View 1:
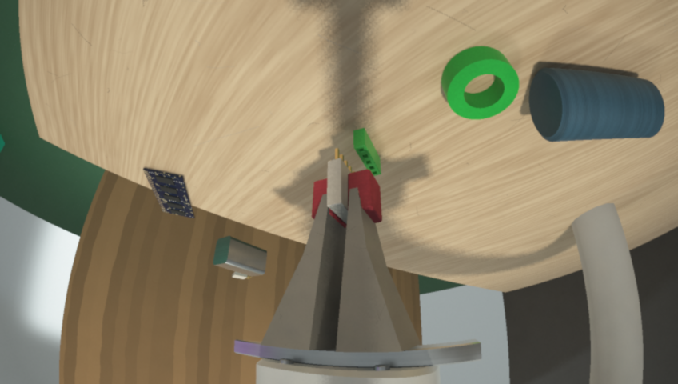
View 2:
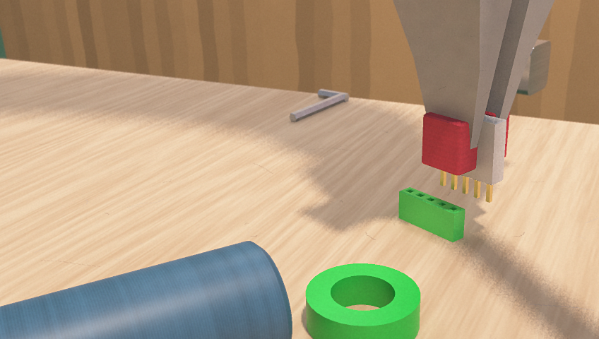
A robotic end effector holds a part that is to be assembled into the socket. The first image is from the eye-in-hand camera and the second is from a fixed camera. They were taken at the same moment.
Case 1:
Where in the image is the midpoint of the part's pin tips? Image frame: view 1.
[345, 161]
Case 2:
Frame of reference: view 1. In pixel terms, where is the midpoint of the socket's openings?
[368, 162]
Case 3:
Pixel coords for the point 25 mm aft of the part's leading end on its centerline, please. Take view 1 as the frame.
[346, 208]
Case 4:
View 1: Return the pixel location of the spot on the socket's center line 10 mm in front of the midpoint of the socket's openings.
[369, 179]
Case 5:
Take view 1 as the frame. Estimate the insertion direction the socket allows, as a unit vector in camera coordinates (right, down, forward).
[0.00, -0.87, 0.50]
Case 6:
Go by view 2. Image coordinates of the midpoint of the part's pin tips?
[465, 192]
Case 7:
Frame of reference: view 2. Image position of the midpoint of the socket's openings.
[431, 199]
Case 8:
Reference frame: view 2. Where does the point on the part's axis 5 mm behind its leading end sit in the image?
[465, 180]
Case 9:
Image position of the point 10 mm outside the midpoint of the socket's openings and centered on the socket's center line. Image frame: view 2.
[432, 173]
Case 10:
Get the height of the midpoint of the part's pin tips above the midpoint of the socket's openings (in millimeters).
2.4 mm
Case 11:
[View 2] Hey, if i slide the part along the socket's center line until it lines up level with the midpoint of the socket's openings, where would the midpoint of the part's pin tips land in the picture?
[464, 199]
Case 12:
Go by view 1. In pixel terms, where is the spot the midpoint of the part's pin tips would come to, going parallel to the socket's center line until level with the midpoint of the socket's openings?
[345, 157]
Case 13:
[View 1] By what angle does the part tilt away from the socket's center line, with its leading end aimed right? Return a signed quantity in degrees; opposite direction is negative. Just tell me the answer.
-1
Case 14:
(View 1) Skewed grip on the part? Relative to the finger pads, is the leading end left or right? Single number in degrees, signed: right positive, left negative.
-1
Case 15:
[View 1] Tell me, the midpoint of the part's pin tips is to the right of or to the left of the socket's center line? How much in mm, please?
left, 11.1 mm
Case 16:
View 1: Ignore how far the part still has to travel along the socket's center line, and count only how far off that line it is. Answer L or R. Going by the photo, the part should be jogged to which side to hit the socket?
R
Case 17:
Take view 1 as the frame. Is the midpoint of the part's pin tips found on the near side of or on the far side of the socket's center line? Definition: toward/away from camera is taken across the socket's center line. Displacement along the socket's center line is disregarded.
near side
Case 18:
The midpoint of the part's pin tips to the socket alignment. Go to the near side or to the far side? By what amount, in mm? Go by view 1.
far side, 4.4 mm
